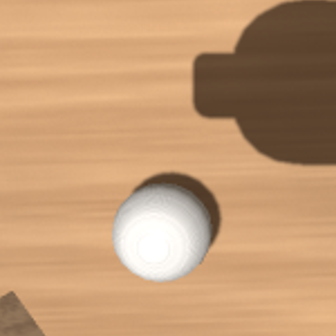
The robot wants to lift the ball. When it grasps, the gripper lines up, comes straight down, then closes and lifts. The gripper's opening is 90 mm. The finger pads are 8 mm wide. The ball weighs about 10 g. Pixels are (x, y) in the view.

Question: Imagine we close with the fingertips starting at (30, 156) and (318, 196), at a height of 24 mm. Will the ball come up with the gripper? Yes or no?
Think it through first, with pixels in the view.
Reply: Way in: clear.
Between the pads: nothing. They close 4 mm to the side of it.
Answer: No
